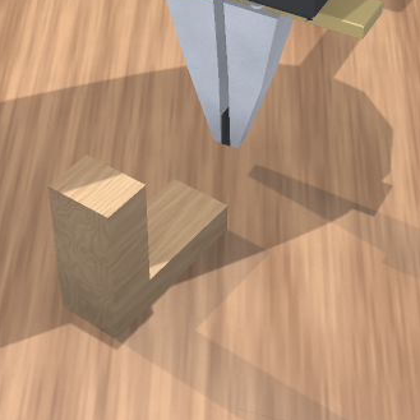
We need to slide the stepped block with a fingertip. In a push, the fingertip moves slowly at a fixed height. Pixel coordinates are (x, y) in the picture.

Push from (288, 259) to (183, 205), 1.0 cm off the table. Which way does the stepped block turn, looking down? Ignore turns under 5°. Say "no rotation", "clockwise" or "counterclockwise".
counterclockwise
